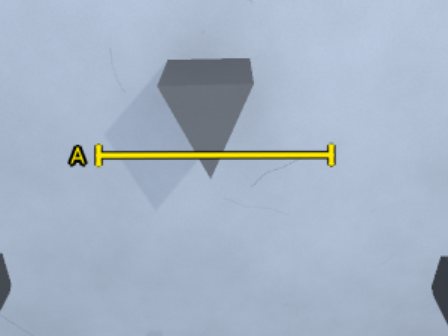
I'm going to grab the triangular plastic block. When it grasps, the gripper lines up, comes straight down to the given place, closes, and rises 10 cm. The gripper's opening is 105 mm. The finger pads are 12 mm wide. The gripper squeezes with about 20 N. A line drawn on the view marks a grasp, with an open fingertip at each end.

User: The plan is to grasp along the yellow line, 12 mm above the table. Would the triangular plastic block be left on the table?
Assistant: No.
